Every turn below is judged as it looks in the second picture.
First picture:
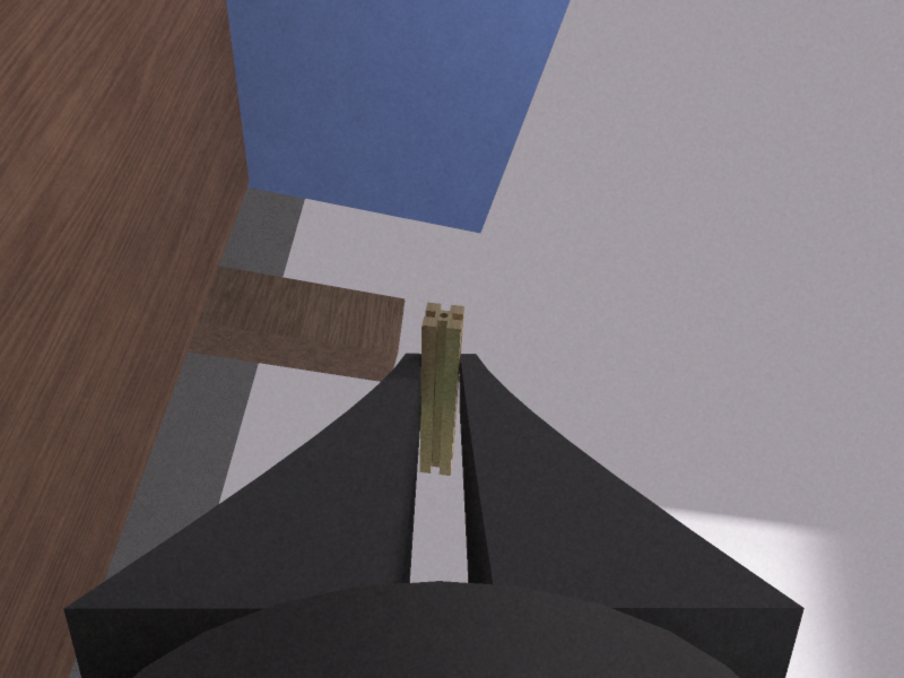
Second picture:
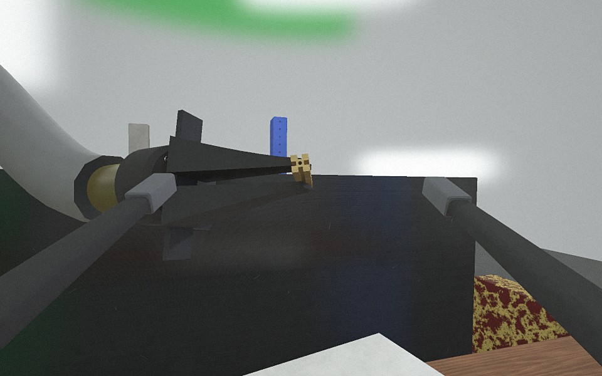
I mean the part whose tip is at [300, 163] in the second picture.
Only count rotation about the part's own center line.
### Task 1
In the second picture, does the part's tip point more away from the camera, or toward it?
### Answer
toward
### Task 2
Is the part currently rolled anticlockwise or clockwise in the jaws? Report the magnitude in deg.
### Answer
anticlockwise, 7°
